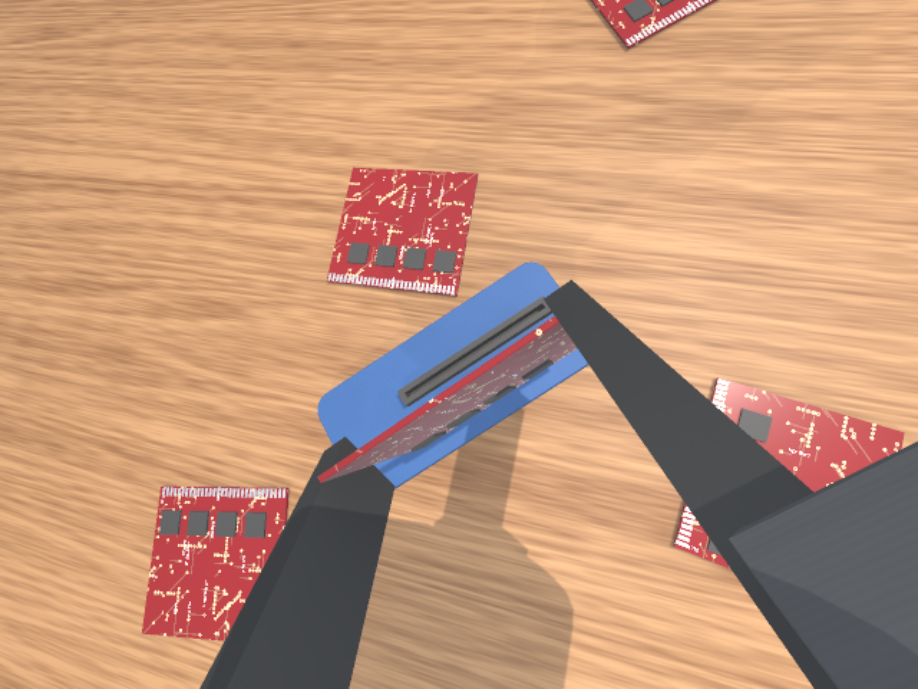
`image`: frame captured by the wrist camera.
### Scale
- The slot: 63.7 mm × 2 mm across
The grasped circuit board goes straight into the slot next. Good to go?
Not yet. Tilt the grasped circuit board's upper end 9° right and 5° up in the image, pivoting on its lower end. Move the grasped circuit board 10.1 mm left and 18.5 mm up in the image. Then slide it straight in.

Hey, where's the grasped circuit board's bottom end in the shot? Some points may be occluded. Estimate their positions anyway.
[498, 397]

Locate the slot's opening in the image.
[474, 350]

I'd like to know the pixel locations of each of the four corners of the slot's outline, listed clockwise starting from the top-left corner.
[406, 392], [540, 304], [543, 308], [408, 396]

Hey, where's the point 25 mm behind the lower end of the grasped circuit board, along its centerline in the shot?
[476, 399]

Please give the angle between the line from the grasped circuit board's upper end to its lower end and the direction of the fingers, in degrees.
33

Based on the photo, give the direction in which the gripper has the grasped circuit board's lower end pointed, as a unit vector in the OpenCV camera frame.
[0.33, 0.11, 0.94]

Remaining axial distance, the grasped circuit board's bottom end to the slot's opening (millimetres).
Can't tell exactly from nearly end-on: about 4 to 21 mm. A look from the side would settle it.

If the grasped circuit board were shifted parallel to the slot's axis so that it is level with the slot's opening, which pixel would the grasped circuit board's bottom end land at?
[501, 398]

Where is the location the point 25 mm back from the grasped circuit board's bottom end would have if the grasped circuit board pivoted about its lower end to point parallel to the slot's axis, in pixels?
[489, 392]
